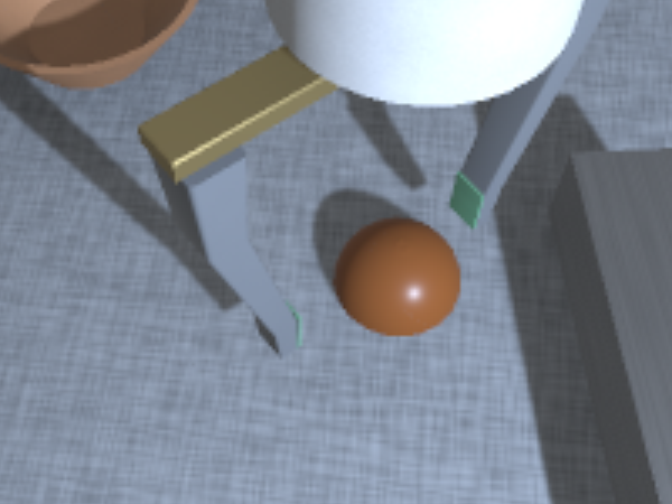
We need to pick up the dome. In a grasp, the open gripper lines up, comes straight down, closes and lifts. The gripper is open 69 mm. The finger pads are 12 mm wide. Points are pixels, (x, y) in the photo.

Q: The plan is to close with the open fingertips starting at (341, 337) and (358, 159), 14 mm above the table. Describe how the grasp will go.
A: It slips out as the fingers close.
